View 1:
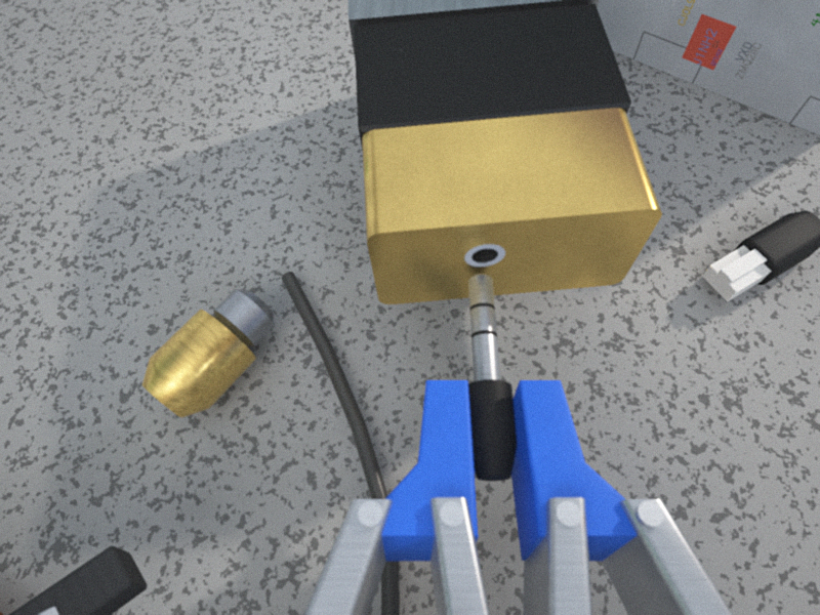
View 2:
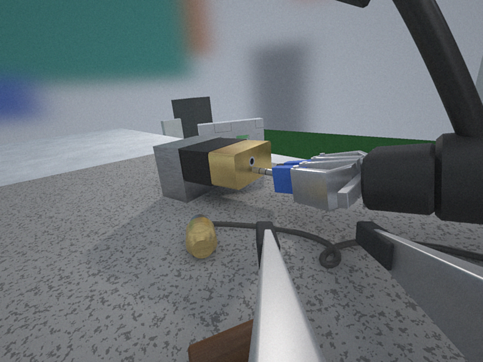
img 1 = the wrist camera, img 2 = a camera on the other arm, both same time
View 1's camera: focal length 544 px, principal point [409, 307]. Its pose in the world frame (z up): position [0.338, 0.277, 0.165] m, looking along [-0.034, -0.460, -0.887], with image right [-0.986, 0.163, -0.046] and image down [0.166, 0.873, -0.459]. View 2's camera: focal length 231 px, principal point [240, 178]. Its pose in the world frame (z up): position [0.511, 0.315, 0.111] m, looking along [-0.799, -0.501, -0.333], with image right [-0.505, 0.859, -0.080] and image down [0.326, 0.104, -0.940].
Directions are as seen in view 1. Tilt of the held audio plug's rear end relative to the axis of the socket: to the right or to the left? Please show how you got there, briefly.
Tip at [480, 277]
50 mm back along its center line: [493, 474]
If it were straight, that would be at [510, 473]
The difference has a component of 17.3 px to the left
At about 4.58 px/mm, that's 17.3 / 4.58 = 3.8 mm
Its rear end leans asin(3.8 / 50) = 4° that way, so its tip points to the right
Answer: Left
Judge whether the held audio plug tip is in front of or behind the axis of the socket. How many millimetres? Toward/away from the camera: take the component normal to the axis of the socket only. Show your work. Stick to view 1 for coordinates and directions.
View 1: tip at [480, 277], socket at [484, 255]
View 2: tip at [253, 169], socket at [251, 161]
Let g be the gap along the axis, d the offset away from view 1's camera, and s the offset to the right in view 1
s ≈ -2.1 mm
In view 1 it looks 5.5 mm out along the axis: 0.85 g + 0.53 d = 5.5
In view 2 it looks 8.2 mm across the axis (down is positive): 0.89 d - 0.46 s = 8.2
Solving: g = 1.4 mm, d = 8.1 mm
Answer: 8.1 mm behind
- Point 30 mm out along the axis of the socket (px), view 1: [503, 368]
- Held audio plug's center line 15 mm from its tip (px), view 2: [265, 171]
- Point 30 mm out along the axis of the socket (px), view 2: [278, 164]
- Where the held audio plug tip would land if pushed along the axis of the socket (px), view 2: [252, 169]
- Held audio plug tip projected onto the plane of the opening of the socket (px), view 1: [479, 273]
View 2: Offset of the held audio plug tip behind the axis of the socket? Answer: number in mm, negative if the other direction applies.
2.1
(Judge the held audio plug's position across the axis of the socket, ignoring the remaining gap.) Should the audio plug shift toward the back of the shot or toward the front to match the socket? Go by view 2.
Toward the front
